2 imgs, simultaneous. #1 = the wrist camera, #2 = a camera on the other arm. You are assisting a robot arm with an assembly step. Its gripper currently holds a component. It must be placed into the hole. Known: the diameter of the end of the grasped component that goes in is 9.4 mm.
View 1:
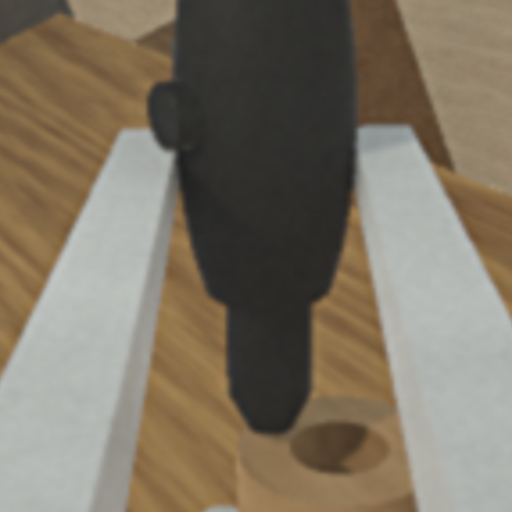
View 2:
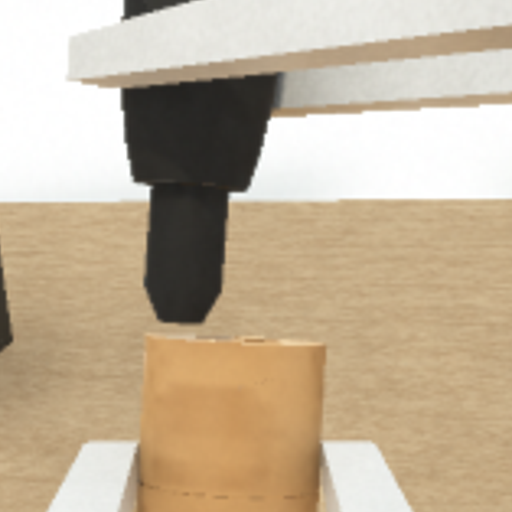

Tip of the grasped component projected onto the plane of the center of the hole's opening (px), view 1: [271, 438]
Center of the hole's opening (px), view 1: [339, 447]
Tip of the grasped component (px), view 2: [180, 322]
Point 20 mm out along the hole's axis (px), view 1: [337, 269]

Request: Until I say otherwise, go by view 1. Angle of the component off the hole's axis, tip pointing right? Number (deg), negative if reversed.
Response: 0
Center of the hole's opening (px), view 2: [235, 339]

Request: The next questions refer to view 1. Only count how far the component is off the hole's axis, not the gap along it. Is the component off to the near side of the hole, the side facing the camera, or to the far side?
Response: far

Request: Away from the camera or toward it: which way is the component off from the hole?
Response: away

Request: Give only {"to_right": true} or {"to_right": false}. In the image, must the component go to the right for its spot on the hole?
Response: {"to_right": true}

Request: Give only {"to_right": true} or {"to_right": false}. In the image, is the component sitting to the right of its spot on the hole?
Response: {"to_right": false}

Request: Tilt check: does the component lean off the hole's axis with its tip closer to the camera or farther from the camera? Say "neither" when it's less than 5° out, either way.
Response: neither

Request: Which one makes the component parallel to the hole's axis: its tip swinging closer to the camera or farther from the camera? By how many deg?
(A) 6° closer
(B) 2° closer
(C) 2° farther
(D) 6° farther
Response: B
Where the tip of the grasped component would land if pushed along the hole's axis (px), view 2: [179, 337]
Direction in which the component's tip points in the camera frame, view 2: [-0.07, 1.00, 0.00]
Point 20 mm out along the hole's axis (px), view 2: [243, 175]
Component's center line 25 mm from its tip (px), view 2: [196, 112]
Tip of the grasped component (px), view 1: [270, 422]
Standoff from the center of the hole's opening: 1.8 mm

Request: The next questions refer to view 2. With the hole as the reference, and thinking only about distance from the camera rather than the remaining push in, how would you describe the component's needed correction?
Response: Further from the camera

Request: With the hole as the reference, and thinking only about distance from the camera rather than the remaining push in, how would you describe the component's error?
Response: Closer to the camera than the target

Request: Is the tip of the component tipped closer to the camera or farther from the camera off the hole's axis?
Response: Farther
